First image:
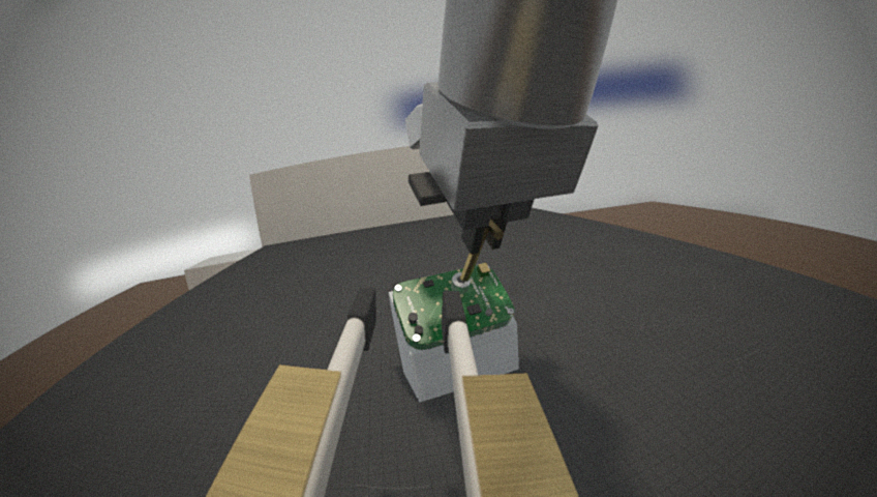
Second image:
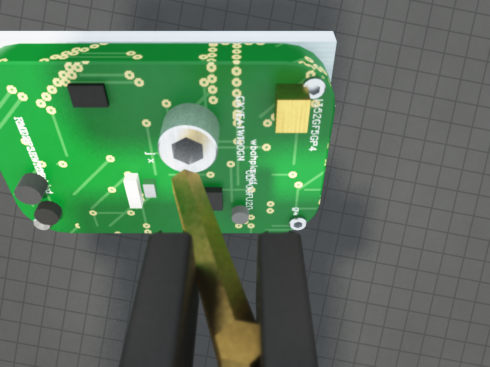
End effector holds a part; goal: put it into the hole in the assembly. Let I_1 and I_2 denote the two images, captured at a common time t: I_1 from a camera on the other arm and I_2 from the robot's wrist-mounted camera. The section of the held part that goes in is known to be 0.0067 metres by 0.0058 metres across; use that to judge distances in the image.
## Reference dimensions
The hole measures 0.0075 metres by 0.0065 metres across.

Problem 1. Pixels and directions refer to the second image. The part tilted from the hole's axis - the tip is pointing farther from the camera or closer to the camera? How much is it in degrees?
Farther, 15°
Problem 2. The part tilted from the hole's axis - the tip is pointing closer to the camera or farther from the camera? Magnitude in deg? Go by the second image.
Farther, 15°
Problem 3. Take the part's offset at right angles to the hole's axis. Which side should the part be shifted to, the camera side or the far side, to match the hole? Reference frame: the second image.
The camera side, 4.0 mm.
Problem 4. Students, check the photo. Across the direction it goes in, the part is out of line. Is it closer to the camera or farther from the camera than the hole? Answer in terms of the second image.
Farther
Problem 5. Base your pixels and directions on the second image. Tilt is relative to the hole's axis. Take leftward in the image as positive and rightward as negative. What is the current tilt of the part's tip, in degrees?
13°
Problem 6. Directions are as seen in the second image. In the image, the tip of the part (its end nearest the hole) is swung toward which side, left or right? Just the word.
left
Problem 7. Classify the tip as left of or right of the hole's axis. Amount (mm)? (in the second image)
Right, 0.6 mm
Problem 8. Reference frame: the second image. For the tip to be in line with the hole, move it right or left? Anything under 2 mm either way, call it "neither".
neither
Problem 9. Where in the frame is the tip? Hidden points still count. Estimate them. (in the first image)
(464, 279)
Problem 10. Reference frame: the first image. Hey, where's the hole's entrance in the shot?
(461, 279)
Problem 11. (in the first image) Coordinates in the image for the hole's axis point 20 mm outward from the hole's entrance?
(465, 261)
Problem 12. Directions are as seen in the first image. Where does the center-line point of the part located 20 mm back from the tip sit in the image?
(473, 255)
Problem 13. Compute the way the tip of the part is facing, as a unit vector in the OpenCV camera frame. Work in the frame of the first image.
[-0.27, 0.83, 0.48]
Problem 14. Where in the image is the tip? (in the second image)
(185, 181)
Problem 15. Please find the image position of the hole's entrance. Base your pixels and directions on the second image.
(187, 151)
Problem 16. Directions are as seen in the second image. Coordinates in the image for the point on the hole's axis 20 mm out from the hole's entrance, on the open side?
(176, 219)
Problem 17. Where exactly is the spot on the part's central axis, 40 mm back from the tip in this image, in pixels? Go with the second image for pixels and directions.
(231, 324)
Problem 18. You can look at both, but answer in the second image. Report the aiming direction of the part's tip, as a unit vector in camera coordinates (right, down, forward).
[-0.27, -0.48, 0.84]
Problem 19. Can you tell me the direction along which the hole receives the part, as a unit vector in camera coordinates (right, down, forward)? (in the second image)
[0.00, -0.67, 0.74]
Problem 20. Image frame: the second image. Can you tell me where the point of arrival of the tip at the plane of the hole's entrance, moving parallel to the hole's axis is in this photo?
(188, 165)
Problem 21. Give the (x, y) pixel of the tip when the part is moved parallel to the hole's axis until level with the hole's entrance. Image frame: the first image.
(463, 283)
